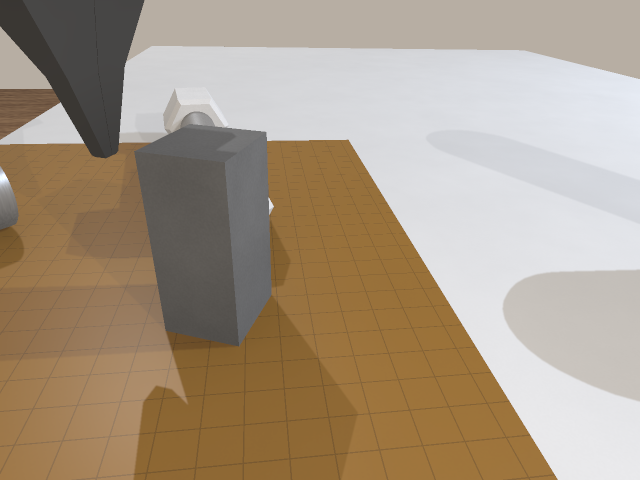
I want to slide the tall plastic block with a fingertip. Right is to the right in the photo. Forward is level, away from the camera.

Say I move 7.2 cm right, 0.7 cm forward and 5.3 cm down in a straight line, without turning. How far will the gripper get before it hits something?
About 2.7 cm
